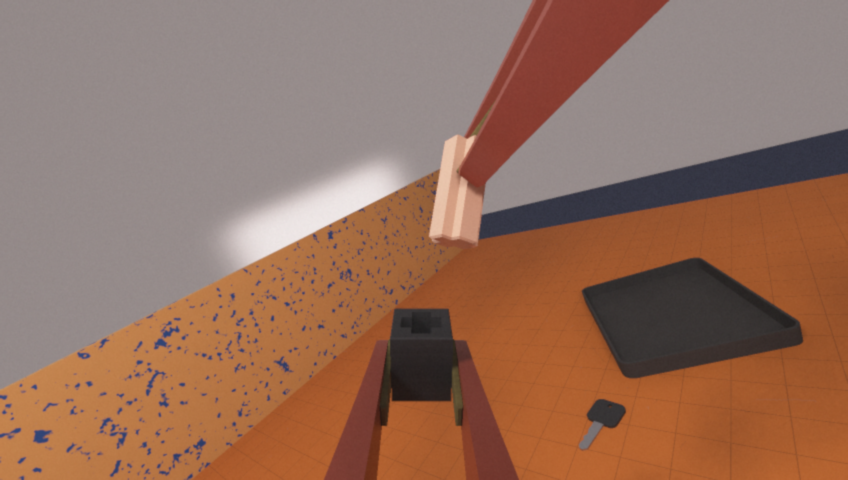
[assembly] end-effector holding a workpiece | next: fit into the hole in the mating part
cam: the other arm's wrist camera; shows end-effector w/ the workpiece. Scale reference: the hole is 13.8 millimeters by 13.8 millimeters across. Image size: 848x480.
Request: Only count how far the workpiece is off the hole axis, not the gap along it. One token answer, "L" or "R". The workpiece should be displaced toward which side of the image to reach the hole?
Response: L

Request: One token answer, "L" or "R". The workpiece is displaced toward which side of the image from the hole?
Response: R

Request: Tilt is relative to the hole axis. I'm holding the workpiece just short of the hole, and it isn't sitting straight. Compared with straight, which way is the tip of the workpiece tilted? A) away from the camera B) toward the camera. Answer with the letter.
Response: B

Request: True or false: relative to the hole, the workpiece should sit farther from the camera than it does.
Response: True

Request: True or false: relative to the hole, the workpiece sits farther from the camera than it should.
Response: False

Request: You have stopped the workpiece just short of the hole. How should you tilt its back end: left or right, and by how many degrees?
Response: Left, 8°

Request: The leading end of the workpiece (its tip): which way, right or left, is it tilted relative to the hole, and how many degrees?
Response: Left, 8°
